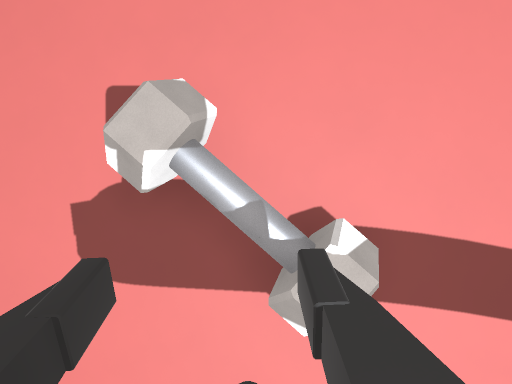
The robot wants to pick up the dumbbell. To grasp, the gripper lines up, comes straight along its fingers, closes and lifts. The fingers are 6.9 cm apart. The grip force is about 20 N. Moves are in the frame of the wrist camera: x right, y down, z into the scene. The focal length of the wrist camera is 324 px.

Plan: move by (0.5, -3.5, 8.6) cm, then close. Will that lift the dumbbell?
No

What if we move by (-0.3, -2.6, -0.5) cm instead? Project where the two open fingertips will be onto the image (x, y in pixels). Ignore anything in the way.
(99, 212) and (292, 204)

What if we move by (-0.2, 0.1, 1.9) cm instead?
(128, 271) and (287, 264)

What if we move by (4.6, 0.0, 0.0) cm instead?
(235, 280) and (419, 272)

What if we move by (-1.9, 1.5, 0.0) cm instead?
(61, 321) and (246, 313)

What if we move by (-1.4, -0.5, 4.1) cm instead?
(120, 248) and (258, 242)

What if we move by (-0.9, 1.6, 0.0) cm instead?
(87, 322) and (272, 314)

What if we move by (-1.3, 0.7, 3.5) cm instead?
(118, 274) and (261, 268)

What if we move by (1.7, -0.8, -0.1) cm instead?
(159, 259) and (344, 252)
